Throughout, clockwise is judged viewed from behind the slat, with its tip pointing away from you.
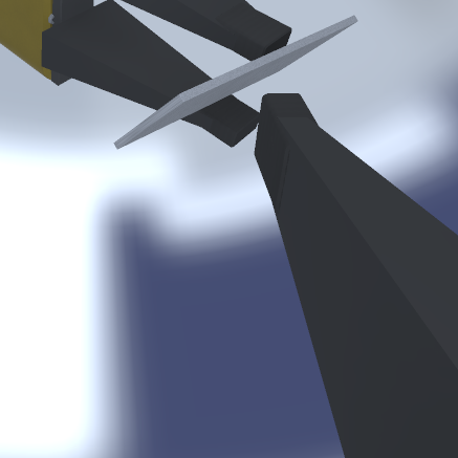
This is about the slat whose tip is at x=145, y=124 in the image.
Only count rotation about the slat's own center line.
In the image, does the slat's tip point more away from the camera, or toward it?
toward
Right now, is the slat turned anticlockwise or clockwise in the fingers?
anticlockwise
